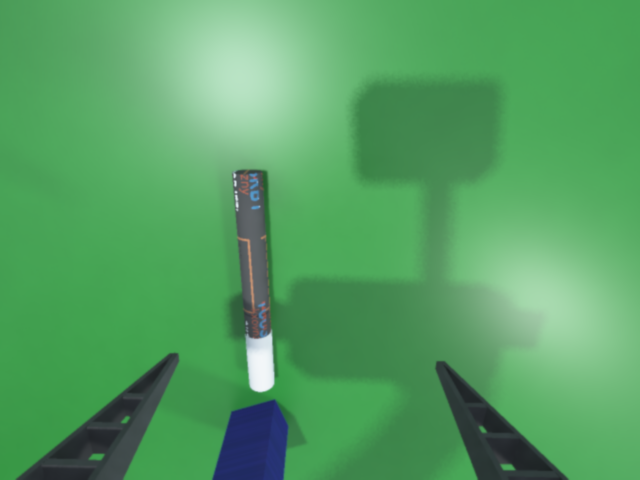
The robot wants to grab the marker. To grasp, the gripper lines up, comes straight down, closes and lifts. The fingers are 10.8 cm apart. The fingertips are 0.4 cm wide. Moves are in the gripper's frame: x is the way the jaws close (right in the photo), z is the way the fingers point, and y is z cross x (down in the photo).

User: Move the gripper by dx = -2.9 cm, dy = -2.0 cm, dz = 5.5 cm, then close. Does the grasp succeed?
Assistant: No.
